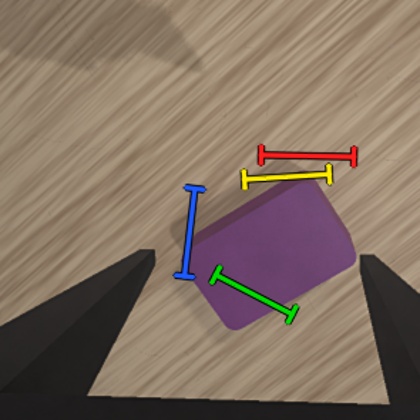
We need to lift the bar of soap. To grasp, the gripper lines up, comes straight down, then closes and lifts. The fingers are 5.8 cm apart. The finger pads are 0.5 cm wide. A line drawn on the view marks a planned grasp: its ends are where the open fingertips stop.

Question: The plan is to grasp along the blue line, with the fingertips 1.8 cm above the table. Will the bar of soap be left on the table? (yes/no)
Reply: yes
